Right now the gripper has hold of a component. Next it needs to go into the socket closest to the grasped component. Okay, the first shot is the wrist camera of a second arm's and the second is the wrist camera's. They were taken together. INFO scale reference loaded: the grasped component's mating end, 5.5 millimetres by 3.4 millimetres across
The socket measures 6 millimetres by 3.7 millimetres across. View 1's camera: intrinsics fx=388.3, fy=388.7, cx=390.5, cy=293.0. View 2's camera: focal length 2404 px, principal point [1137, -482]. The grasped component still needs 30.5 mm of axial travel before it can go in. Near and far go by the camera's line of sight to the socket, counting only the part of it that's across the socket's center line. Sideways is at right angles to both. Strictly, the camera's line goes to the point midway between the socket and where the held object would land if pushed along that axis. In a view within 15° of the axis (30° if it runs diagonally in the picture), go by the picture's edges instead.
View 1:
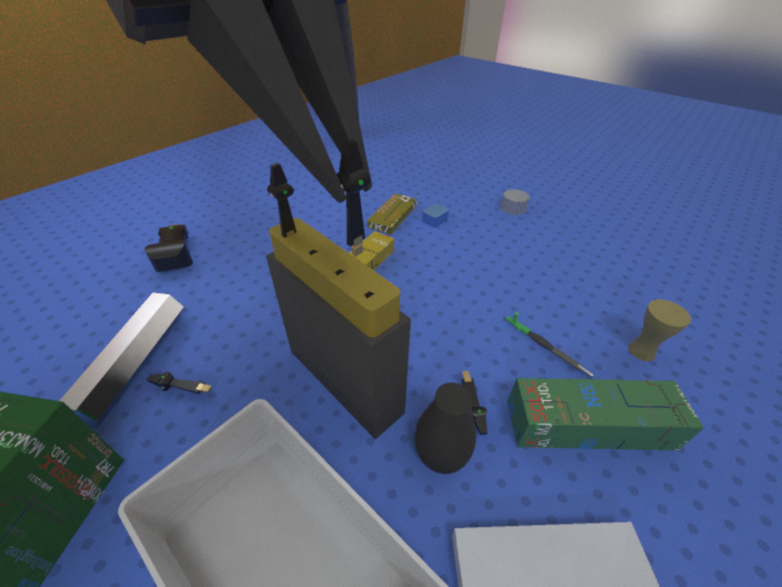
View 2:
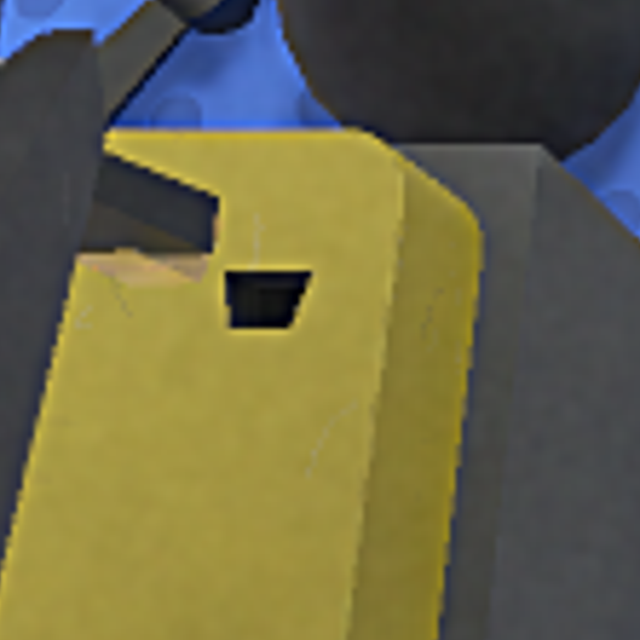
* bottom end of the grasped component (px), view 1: [356, 253]
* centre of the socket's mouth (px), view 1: [368, 294]
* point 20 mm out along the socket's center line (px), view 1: [367, 267]
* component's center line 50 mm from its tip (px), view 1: [350, 158]
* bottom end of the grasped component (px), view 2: [172, 254]
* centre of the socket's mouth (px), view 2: [264, 299]
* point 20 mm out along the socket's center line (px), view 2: [157, 248]
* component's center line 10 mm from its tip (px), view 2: [104, 222]
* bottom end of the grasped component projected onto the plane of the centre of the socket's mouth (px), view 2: [333, 331]
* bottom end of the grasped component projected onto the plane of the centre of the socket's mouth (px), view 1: [359, 296]
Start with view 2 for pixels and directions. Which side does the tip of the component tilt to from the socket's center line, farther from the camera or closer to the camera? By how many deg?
0 deg
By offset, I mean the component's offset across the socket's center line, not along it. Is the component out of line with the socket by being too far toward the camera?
Yes
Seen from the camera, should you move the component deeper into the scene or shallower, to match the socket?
Deeper
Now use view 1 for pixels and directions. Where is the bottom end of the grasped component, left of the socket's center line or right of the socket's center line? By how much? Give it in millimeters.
left, 5.3 mm
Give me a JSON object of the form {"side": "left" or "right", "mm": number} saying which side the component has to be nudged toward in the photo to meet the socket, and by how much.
{"side": "right", "mm": 5.3}
